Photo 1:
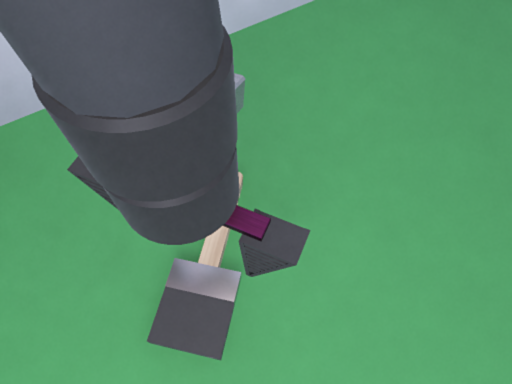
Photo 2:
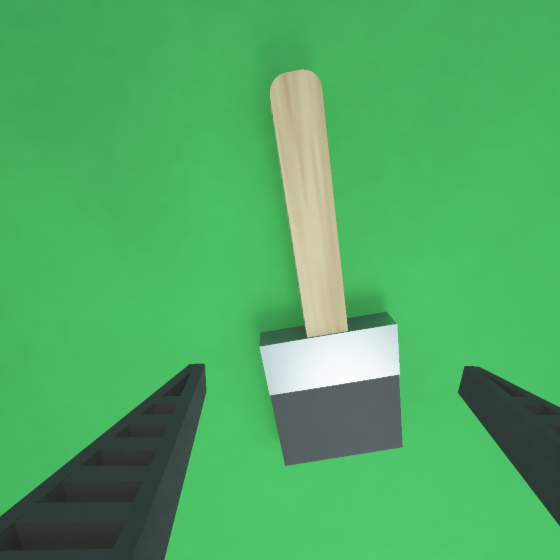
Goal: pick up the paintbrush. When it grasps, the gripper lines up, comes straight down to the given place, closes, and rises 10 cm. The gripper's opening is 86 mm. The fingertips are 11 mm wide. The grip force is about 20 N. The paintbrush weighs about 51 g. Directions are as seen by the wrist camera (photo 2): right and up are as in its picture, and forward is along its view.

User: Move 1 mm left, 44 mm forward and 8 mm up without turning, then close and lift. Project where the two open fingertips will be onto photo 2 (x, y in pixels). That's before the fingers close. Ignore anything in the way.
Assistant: (225, 332) and (406, 334)

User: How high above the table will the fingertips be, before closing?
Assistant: 2 mm

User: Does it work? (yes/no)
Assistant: yes
